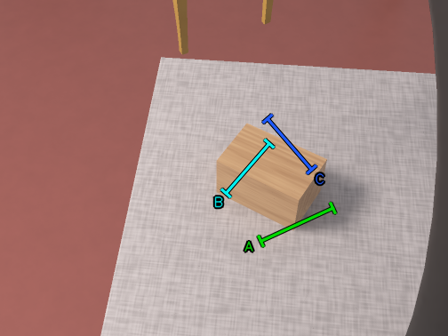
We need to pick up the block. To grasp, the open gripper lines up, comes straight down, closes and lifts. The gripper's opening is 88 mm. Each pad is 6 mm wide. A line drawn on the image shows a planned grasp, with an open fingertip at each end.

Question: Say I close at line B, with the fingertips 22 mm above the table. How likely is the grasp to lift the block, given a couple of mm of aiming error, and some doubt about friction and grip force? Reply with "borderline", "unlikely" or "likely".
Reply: likely
